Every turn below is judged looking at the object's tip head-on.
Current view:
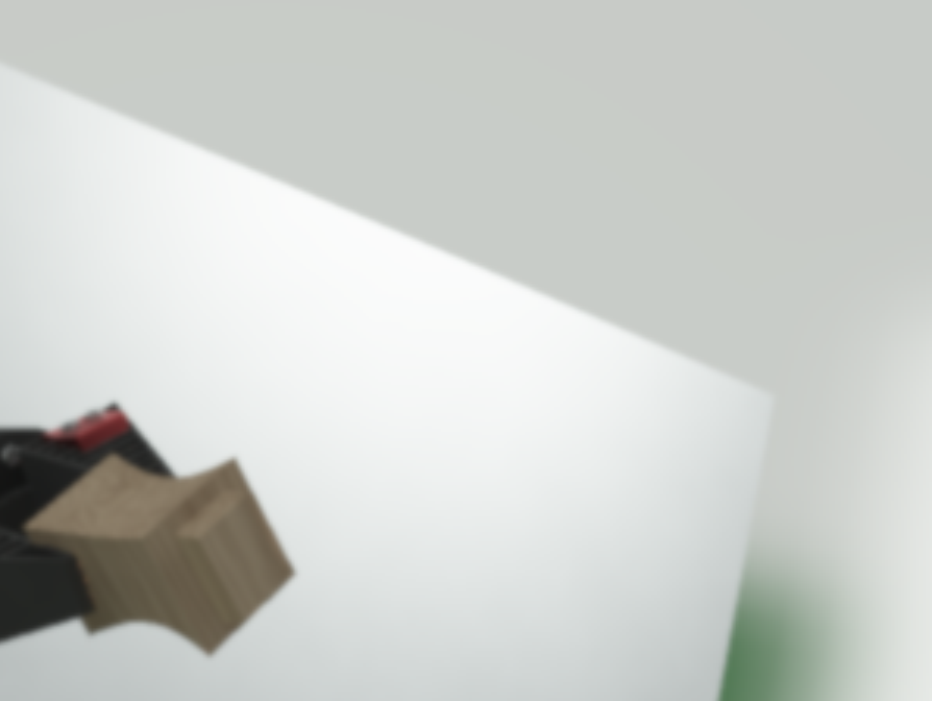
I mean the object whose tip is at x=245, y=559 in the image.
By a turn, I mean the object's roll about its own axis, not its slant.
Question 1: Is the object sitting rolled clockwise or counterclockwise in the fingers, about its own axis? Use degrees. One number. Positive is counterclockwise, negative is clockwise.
+11
